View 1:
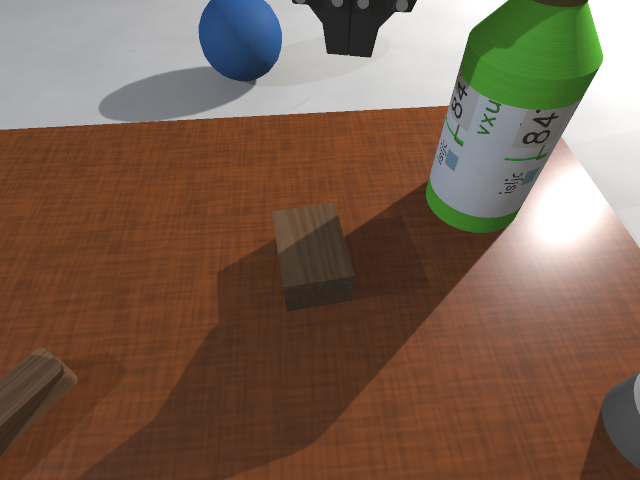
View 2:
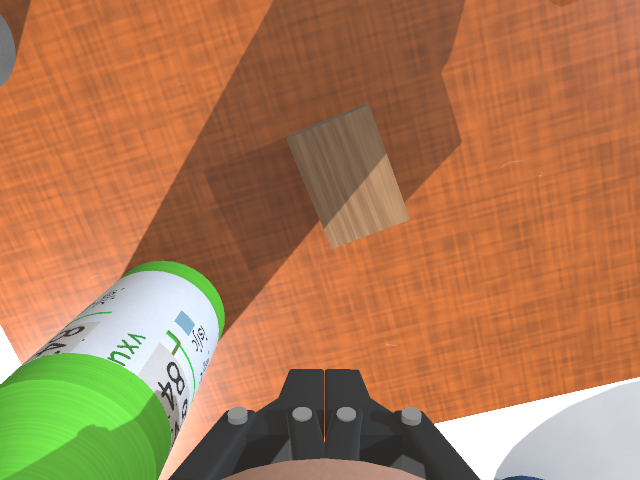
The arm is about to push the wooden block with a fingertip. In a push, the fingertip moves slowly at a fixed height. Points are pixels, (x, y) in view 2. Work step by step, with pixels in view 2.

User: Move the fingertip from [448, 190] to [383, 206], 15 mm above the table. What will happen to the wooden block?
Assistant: Center of mass: [348, 175]
Looking along the push, its line passes 18 mm left of the center of mass.
Pushing on the left turns it clockwise.
Answer: It slides, and turns clockwise by about 35° (seen from above).
